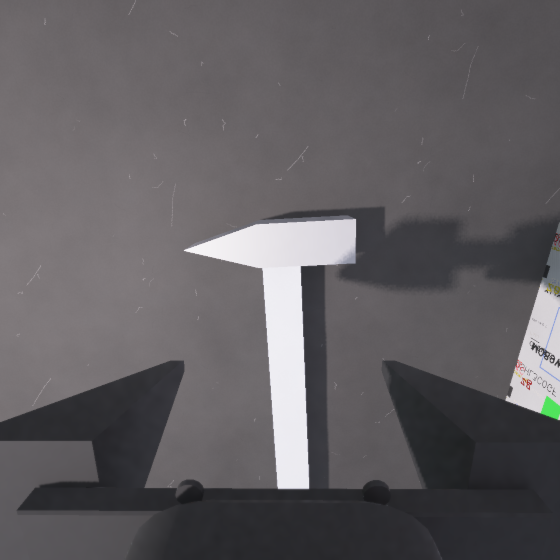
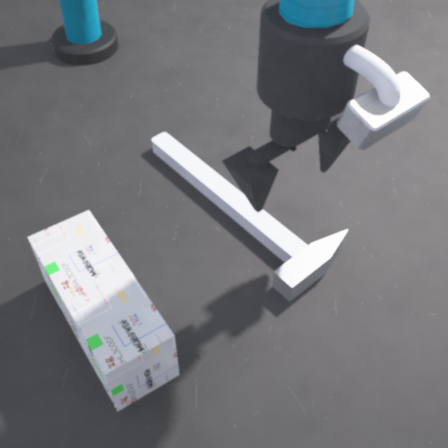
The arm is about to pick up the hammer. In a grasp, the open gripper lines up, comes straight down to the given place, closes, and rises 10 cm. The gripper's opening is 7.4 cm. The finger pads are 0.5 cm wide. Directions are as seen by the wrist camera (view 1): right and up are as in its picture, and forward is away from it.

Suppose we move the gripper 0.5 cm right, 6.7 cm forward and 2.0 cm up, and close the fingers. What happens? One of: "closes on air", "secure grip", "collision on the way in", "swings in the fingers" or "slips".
secure grip

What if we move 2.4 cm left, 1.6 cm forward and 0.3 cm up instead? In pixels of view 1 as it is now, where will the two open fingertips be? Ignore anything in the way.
(138, 348) and (313, 348)

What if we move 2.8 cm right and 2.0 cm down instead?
(259, 418) and (457, 418)
